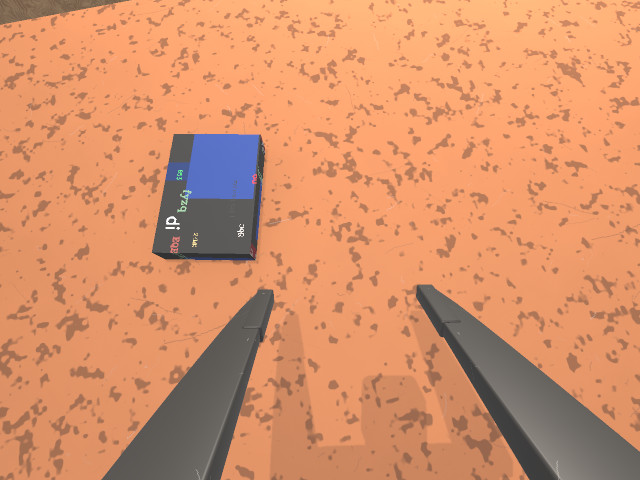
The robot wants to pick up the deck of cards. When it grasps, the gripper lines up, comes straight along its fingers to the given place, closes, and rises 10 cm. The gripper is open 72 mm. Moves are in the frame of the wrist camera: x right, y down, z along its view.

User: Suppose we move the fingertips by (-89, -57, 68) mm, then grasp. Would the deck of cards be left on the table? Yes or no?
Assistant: No

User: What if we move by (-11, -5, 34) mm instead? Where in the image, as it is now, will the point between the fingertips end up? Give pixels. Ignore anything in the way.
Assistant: (322, 276)

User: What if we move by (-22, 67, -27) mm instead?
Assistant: (296, 463)

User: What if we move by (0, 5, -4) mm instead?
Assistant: (345, 304)

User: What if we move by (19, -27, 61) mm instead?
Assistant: (364, 239)
